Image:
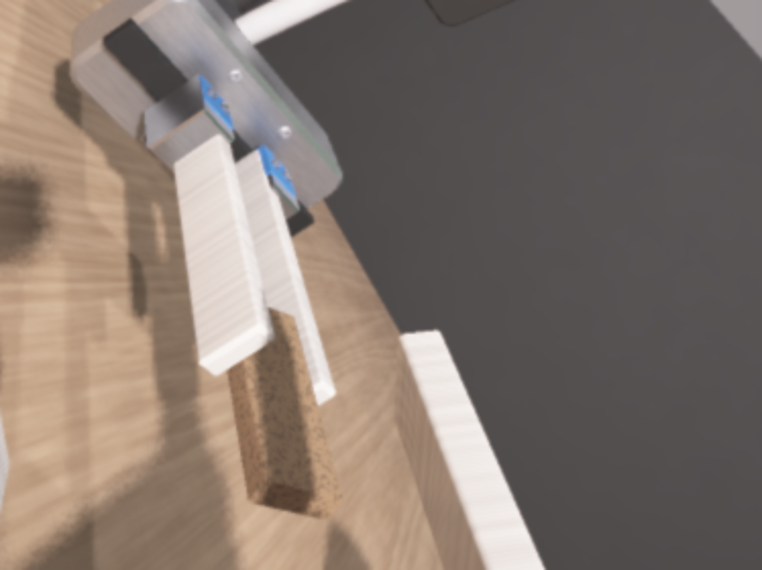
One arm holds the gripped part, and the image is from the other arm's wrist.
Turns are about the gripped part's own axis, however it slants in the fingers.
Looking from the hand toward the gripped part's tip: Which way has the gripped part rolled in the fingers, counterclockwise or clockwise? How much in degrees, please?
clockwise, 22°

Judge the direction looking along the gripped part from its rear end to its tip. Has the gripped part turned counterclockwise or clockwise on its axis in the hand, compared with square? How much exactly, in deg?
clockwise, 22°

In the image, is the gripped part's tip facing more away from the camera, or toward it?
toward

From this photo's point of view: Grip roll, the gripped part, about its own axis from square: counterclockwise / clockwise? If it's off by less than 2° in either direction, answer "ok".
counterclockwise
